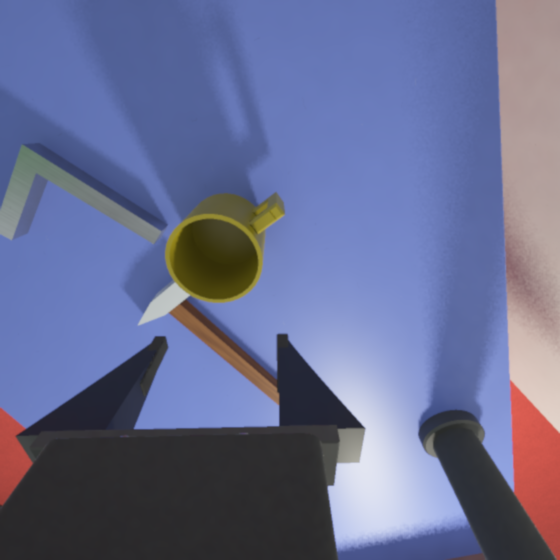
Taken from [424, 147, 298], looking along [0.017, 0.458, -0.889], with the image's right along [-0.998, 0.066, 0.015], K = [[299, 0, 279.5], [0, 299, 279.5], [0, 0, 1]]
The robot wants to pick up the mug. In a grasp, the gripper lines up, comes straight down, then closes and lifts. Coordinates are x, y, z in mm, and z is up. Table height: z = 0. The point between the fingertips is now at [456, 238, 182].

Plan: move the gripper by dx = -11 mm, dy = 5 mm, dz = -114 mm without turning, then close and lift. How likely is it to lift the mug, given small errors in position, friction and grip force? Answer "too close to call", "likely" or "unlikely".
likely
